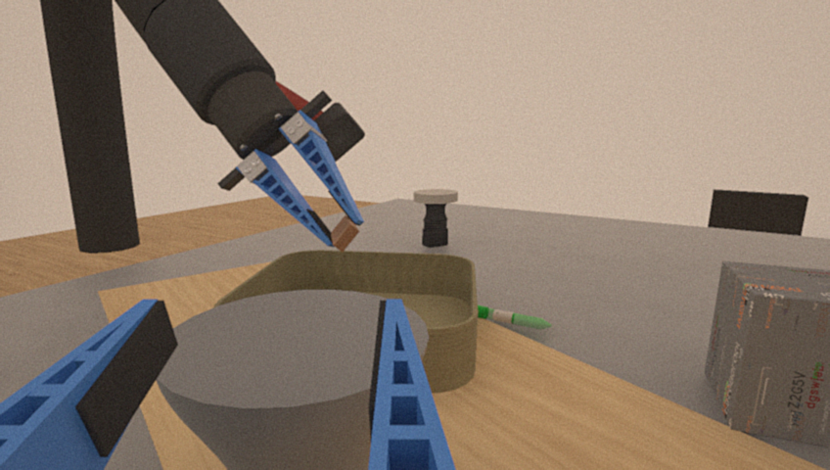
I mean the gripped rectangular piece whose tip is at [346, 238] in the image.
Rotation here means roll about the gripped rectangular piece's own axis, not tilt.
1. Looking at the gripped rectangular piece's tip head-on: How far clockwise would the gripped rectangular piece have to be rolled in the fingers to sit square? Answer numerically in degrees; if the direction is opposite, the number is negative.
9

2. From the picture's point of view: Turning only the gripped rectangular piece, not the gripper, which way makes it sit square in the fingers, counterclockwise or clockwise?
Clockwise

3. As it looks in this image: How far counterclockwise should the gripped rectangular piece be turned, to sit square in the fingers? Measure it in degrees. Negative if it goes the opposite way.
-9
